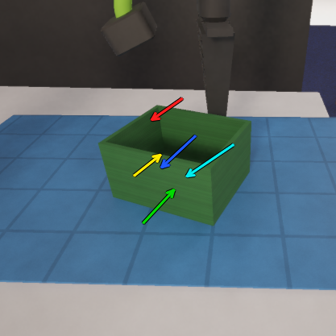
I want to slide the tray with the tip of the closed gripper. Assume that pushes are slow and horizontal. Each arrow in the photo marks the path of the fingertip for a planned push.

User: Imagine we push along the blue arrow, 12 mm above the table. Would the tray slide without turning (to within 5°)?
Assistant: No.
